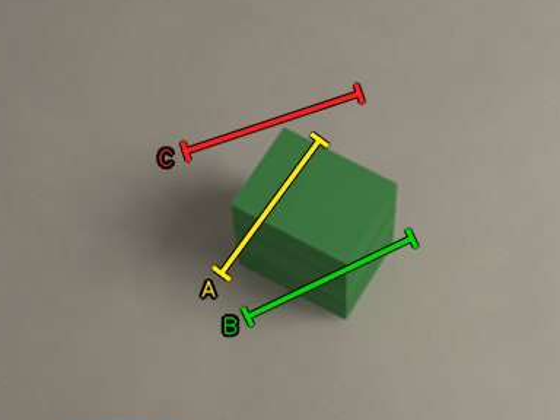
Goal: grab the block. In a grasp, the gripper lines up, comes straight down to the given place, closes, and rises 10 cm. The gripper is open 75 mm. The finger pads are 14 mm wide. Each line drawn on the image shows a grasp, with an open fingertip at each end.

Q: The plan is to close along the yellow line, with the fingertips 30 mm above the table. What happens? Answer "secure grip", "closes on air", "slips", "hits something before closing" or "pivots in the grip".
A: secure grip
